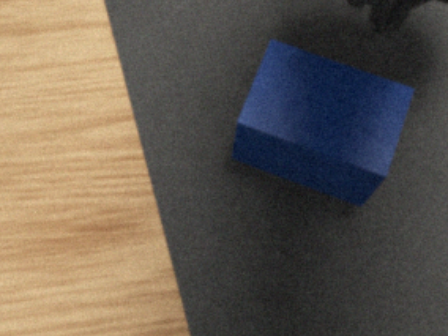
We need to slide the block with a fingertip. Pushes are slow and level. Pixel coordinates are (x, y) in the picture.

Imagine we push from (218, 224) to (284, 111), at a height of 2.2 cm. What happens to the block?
It slides, and turns clockwise by about 25° (seen from above).
